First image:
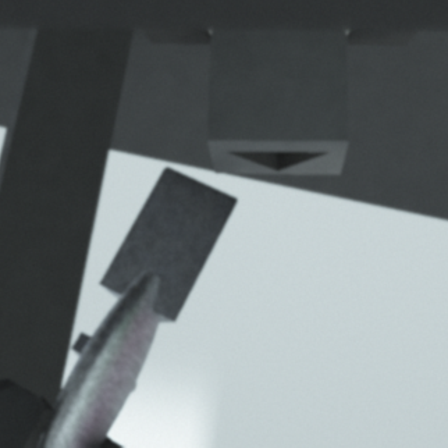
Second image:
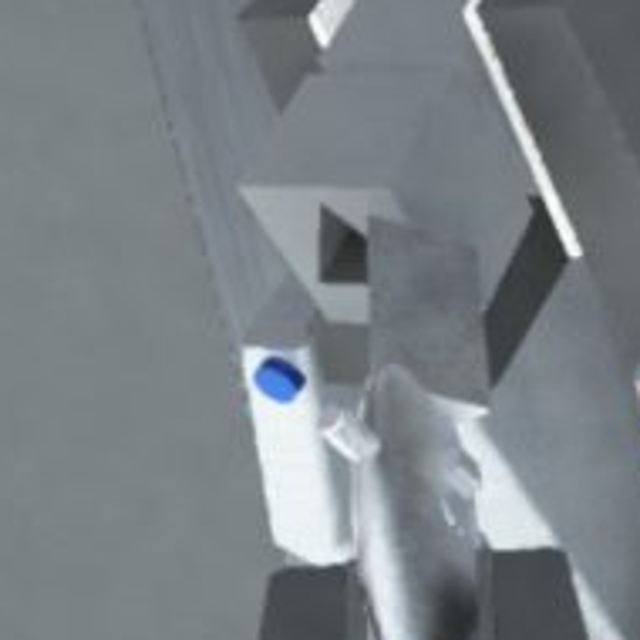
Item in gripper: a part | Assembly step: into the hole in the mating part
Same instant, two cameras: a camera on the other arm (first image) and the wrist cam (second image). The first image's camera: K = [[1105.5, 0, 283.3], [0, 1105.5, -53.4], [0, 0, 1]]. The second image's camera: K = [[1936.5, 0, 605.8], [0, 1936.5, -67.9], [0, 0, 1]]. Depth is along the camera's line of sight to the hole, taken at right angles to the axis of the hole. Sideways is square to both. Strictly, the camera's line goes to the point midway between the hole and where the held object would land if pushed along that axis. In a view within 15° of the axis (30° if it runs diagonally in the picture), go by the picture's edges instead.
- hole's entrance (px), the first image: (277, 158)
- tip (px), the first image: (204, 190)
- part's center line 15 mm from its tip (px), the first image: (131, 326)
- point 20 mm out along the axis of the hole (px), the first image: (276, 372)
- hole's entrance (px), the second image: (357, 258)
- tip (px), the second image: (405, 250)
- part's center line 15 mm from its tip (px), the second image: (413, 439)
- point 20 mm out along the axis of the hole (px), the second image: (224, 496)
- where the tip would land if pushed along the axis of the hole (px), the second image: (419, 223)
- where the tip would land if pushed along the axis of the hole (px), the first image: (205, 166)
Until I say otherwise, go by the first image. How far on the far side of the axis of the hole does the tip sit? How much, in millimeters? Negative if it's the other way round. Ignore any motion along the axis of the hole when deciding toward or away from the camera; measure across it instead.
+4.2
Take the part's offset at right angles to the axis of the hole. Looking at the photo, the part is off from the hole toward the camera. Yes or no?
No
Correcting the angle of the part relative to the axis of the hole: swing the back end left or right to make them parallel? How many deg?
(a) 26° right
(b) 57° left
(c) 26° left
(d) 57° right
a
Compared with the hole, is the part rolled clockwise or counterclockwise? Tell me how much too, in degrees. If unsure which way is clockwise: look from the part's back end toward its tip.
5° counterclockwise
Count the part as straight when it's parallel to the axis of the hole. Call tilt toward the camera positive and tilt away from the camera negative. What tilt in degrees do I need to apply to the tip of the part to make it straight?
+7°
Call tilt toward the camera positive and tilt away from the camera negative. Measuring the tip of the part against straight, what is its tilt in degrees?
-7°
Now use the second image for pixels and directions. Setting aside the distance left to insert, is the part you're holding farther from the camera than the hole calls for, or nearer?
Nearer
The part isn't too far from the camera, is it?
No, it isn't.
